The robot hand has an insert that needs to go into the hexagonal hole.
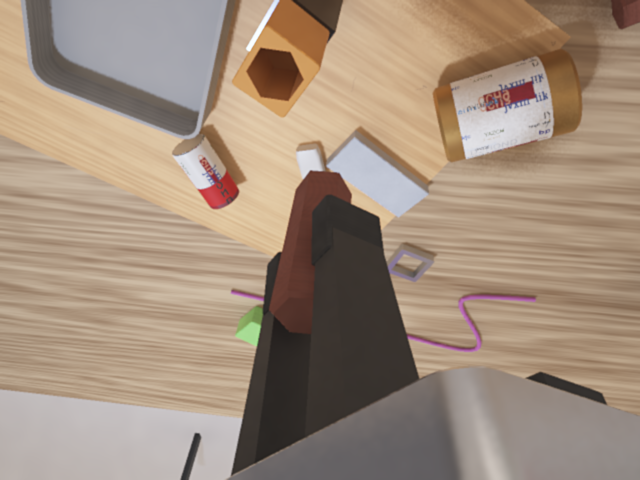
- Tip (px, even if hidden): (323, 189)
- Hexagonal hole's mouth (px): (274, 75)
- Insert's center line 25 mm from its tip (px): (317, 235)
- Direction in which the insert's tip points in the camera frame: [0.09, -0.68, 0.72]
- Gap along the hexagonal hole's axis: 25.7 mm
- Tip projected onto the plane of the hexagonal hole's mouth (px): (330, 151)
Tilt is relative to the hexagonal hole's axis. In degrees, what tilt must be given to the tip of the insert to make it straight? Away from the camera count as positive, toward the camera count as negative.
-2°
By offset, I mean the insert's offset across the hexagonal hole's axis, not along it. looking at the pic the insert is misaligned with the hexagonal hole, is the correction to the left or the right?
to the left
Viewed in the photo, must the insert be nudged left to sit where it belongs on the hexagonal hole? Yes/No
Yes
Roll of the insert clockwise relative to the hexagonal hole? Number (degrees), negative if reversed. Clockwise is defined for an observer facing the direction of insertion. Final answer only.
-4
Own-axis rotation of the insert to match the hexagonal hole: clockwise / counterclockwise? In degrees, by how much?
4 degrees clockwise
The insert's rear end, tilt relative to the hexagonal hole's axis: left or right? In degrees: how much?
1 degree right
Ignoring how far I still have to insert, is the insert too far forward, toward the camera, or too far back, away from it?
It's too far back.
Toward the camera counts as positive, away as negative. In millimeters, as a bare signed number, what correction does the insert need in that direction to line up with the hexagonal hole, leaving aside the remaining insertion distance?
24.5
